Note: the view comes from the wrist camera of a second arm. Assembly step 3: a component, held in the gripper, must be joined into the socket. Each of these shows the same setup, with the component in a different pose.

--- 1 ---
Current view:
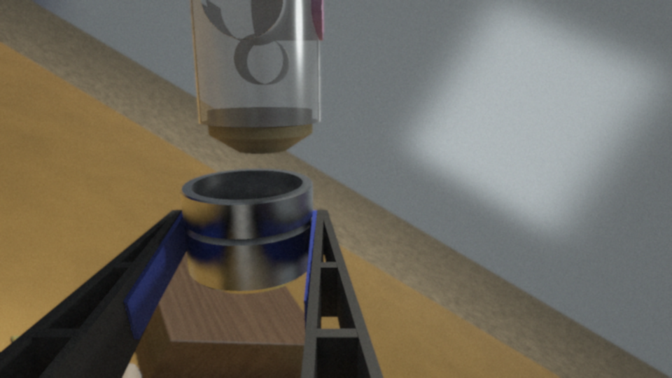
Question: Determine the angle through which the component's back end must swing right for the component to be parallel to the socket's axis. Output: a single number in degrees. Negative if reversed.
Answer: -0.4

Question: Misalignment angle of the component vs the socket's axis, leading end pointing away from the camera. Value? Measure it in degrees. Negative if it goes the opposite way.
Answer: -2.5
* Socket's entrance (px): [248, 183]
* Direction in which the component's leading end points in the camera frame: [0.00, 0.97, 0.24]
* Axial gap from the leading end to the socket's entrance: 7.9 mm

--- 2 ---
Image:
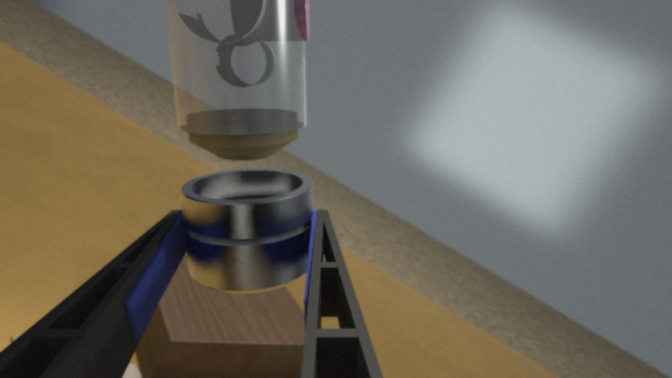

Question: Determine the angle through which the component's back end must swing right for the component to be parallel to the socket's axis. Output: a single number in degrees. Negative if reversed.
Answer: -0.1

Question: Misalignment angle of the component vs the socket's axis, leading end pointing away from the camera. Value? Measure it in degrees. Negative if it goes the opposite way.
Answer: -0.3
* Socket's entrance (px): [248, 183]
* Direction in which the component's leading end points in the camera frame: [0.00, 0.96, 0.27]
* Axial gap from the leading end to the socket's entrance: 7.5 mm

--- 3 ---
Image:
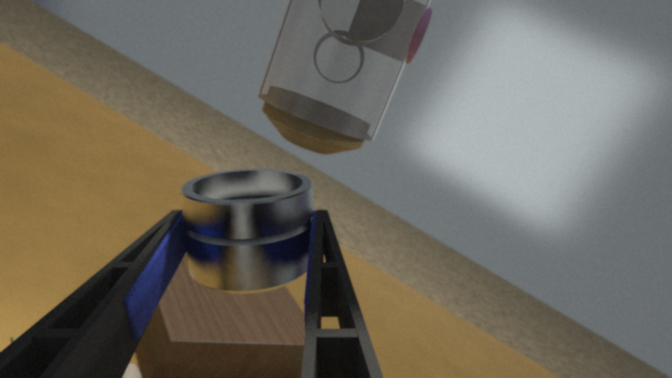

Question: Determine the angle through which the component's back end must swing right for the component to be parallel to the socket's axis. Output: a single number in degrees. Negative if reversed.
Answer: -21.1
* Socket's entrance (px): [248, 183]
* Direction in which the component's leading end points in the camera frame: [-0.36, 0.90, 0.24]
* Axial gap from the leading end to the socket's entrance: 10.1 mm

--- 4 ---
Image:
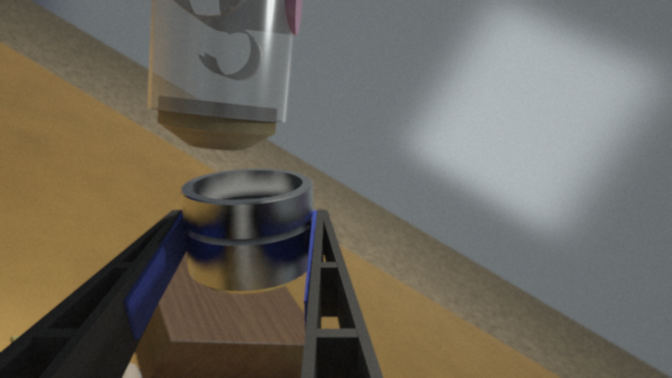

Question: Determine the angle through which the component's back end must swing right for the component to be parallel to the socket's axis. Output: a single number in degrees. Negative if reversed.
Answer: -7.6

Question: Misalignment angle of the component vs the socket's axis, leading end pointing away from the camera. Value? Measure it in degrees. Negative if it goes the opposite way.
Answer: -5.0
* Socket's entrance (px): [248, 183]
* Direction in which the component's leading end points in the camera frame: [-0.11, 0.98, 0.17]
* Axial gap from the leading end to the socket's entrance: 10.9 mm

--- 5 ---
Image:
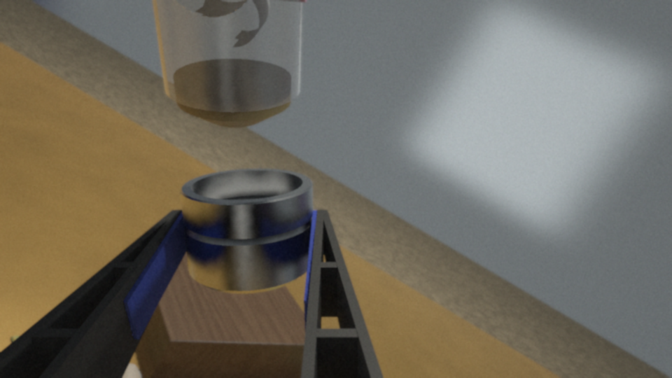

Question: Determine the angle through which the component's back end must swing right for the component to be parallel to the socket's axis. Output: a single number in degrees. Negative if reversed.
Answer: -0.6

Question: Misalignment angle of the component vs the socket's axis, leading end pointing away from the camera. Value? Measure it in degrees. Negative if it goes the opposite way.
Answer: 16.2
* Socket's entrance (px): [248, 183]
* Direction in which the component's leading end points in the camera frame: [-0.07, 0.85, 0.53]
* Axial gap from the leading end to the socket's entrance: 17.6 mm

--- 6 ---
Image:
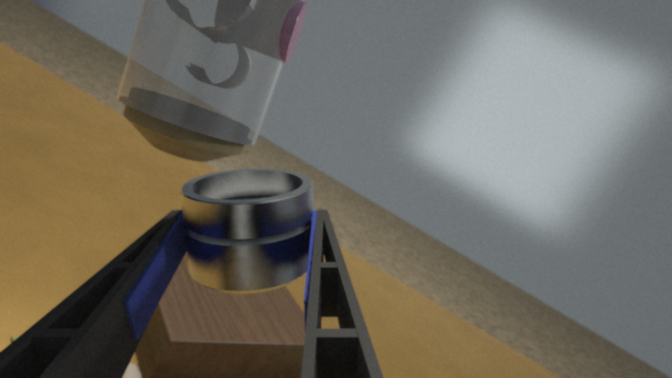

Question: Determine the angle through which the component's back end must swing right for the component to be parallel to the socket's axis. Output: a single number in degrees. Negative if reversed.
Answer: -21.9

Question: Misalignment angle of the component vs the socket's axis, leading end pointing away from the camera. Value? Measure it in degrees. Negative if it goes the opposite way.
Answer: -1.3
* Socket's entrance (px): [248, 183]
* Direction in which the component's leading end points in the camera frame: [-0.35, 0.92, 0.14]
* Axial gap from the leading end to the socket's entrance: 10.4 mm

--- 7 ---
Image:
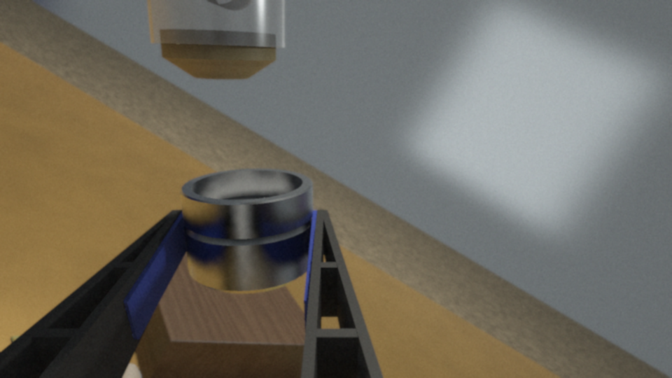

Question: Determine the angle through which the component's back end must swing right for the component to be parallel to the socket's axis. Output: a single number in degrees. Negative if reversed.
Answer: -1.5

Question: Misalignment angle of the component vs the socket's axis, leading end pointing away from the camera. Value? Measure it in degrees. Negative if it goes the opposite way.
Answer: 1.6
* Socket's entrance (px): [248, 183]
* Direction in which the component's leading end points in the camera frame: [-0.03, 0.95, 0.30]
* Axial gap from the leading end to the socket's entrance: 27.1 mm
